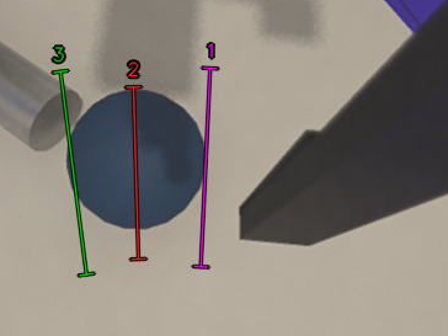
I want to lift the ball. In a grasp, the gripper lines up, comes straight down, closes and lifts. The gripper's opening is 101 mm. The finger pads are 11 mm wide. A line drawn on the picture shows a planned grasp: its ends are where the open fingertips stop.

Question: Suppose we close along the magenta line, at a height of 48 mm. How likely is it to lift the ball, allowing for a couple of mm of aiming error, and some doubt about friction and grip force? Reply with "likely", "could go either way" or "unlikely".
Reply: unlikely
